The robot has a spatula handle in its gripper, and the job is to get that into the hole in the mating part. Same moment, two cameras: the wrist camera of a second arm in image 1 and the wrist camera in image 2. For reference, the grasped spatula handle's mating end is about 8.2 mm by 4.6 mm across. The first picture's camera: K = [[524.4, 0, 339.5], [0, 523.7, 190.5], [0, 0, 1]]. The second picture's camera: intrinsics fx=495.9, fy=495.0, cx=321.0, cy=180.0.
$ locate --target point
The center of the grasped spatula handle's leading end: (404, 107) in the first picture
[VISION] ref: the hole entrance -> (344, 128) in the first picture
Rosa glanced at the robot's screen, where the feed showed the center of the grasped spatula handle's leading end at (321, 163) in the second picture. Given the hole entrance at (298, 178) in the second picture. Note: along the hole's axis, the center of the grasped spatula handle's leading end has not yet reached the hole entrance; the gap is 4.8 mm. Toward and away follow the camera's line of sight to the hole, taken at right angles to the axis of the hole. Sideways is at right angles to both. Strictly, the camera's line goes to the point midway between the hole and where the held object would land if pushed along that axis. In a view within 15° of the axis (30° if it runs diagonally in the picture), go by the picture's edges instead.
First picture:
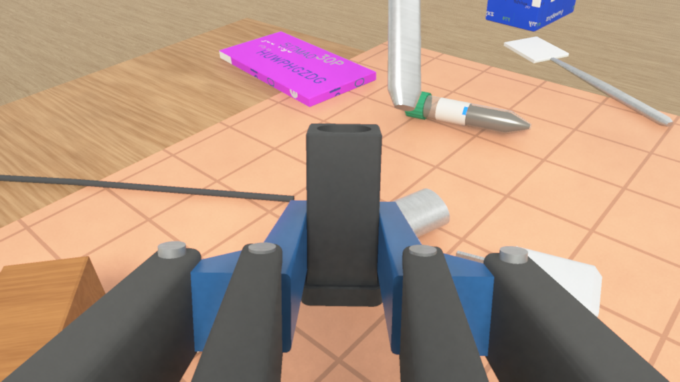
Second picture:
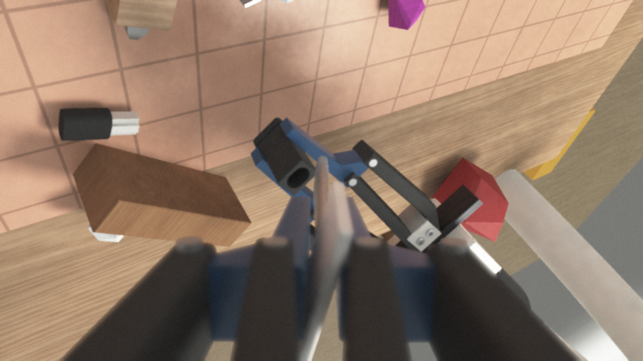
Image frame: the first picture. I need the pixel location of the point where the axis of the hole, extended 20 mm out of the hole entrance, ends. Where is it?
(345, 36)
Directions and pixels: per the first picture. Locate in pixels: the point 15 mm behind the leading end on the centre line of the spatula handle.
(404, 47)
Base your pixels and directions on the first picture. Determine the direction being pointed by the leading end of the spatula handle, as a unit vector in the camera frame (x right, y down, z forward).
[-0.03, 0.97, -0.23]
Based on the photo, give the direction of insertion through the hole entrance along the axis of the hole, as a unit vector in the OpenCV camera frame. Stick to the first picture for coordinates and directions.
[-0.01, 0.95, 0.31]
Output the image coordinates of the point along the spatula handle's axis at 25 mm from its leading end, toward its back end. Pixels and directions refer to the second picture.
(321, 173)
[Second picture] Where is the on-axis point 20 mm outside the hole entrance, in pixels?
(312, 202)
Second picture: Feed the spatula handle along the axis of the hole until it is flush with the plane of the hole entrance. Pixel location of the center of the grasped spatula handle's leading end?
(317, 157)
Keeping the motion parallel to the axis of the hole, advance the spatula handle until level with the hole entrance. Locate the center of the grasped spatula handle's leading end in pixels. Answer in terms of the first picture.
(403, 128)
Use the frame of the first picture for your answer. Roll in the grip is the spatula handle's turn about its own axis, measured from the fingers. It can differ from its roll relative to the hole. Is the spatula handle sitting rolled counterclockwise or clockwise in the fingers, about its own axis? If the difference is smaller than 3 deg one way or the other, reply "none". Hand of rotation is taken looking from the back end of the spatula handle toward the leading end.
Clockwise
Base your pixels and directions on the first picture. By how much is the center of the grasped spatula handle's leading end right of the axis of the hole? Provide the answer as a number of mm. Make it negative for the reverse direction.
13.4
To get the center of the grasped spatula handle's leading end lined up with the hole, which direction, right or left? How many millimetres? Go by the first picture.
Left, 13.4 mm
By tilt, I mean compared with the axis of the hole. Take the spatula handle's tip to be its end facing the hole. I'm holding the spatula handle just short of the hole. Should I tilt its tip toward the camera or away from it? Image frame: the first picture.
Away from the camera.
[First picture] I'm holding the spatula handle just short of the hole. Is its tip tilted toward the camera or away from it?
Toward the camera.
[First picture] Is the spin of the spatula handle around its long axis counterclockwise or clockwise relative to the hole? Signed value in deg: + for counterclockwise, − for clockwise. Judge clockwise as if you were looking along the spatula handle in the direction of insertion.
28.3
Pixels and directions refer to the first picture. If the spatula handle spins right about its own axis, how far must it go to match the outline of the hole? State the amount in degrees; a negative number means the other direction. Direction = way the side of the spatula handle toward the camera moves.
-28.3
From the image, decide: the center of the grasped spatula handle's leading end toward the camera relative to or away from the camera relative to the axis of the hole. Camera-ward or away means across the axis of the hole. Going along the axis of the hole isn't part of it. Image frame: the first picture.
Away
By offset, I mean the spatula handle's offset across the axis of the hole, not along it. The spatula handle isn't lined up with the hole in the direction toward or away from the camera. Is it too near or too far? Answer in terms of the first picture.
Too far
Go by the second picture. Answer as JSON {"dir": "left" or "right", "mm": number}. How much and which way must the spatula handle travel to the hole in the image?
{"dir": "left", "mm": 12.8}
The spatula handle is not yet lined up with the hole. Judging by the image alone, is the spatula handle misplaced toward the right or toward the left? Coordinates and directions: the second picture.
Toward the right
